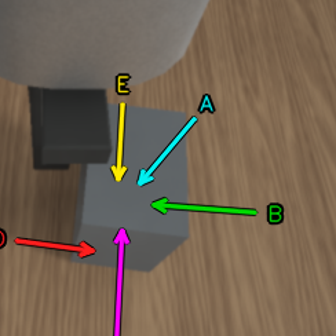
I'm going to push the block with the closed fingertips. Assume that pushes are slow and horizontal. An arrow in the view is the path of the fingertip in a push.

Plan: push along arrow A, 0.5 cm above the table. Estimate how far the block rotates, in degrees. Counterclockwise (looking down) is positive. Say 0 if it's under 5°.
0
